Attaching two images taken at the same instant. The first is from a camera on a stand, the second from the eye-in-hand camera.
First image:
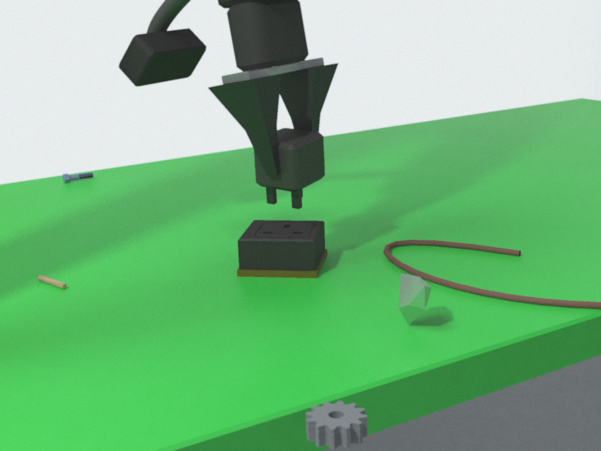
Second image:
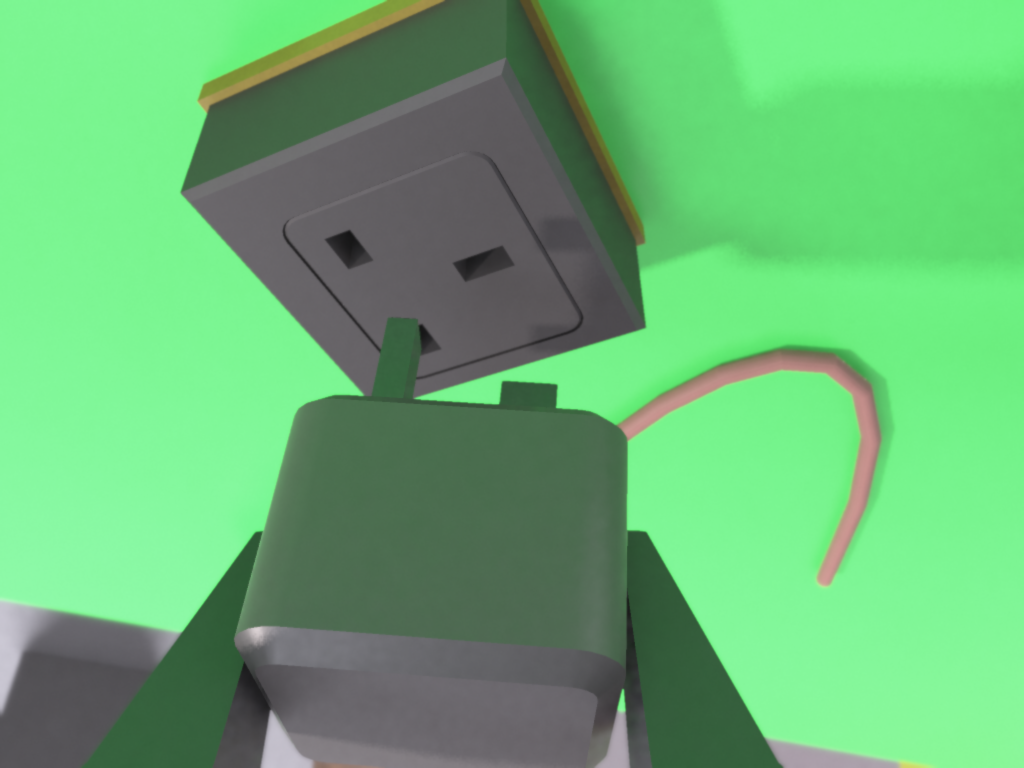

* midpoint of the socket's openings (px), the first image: (285, 229)
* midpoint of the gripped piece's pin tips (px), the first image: (291, 201)
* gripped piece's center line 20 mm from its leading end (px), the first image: (290, 175)
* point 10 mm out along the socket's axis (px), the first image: (284, 215)
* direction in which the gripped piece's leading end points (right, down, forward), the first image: [0.05, 0.93, 0.36]
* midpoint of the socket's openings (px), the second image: (439, 279)
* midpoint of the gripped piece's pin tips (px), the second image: (477, 385)
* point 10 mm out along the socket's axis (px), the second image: (436, 326)
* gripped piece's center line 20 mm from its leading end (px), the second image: (462, 505)
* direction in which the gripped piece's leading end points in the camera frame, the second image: [0.08, -0.79, 0.61]
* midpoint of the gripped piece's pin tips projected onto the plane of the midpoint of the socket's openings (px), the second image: (480, 290)
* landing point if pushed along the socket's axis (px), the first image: (292, 227)
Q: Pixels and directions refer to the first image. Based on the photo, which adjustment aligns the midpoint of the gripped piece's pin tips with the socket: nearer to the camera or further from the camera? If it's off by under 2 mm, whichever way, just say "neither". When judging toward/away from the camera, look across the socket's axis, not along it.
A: nearer
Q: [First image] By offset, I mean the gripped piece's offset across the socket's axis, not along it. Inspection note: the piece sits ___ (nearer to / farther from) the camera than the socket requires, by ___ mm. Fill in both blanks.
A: Farther from, 3.6 mm
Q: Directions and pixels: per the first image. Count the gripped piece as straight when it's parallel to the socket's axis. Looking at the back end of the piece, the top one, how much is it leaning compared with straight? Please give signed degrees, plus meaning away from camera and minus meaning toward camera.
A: -5°
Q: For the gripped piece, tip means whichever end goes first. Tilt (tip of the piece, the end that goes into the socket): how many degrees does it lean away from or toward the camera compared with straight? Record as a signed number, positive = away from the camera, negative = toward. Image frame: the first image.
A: 5°
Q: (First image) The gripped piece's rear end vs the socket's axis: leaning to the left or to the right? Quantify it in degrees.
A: 1° left
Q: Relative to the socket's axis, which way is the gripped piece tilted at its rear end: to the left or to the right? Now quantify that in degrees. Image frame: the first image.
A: 1° left
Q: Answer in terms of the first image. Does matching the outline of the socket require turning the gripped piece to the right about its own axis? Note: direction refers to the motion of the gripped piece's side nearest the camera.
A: yes
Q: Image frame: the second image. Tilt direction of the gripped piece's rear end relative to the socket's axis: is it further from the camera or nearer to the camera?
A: further
